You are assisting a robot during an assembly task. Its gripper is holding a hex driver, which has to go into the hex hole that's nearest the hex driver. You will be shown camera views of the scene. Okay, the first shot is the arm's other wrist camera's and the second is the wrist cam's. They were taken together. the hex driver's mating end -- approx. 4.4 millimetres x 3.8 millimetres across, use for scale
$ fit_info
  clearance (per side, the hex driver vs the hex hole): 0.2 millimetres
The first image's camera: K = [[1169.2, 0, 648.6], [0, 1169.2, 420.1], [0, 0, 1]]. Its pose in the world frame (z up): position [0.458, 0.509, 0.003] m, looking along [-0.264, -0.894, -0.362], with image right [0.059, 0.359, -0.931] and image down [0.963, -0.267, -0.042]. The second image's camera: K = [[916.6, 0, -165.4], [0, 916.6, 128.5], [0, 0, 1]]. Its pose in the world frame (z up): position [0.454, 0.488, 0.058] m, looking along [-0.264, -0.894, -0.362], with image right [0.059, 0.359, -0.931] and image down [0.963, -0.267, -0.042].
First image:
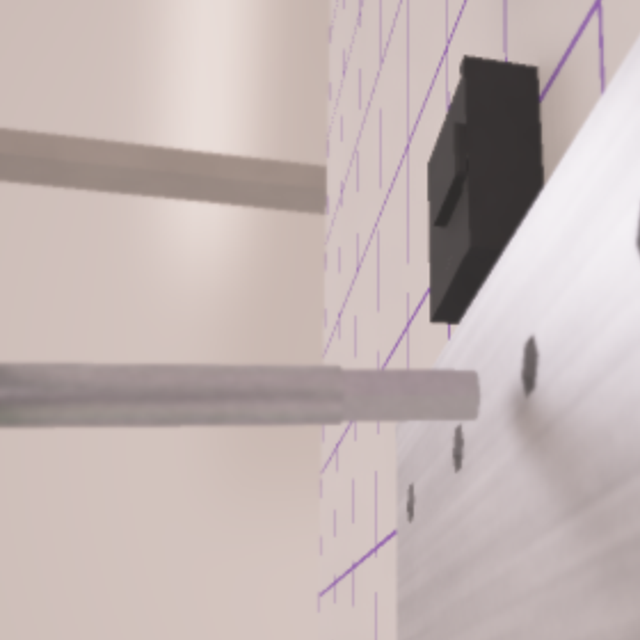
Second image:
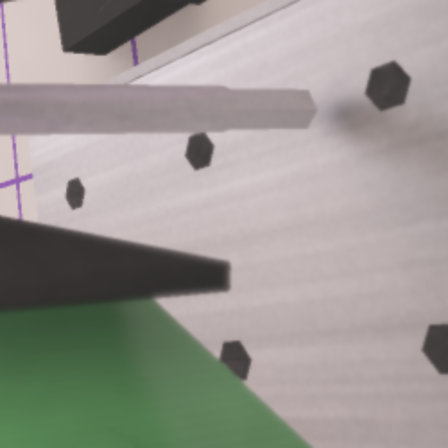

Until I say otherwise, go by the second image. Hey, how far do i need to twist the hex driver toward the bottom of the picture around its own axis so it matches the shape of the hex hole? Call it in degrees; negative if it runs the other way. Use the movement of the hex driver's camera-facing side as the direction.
-16.7
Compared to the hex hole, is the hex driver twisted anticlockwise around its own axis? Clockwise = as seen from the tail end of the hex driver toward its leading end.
No
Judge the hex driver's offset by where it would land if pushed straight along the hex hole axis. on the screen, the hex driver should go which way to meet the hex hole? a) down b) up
b
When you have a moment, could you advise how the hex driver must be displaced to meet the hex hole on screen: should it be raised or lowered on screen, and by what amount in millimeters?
Raised, 2.7 mm
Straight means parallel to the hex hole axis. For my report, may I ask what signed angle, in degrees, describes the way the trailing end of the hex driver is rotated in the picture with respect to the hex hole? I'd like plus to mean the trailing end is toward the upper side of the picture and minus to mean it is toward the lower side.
-2.9°
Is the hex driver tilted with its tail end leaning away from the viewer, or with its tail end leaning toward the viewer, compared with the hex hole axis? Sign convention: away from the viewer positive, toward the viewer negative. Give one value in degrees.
-0.3
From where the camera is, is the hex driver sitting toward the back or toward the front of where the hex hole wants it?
back
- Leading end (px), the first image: (475, 395)
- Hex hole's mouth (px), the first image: (529, 365)
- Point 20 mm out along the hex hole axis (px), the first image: (230, 347)
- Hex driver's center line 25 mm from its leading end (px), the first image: (114, 395)
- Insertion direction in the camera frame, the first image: [0.93, 0.04, 0.36]
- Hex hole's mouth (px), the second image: (387, 86)
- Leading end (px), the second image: (300, 109)
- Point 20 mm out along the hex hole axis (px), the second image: (214, 71)
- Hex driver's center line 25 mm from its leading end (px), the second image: (86, 109)
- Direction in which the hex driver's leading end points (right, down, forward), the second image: [0.93, -0.01, 0.36]
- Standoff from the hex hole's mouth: 2.2 mm
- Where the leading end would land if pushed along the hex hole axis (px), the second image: (317, 110)
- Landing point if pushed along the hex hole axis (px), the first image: (503, 396)
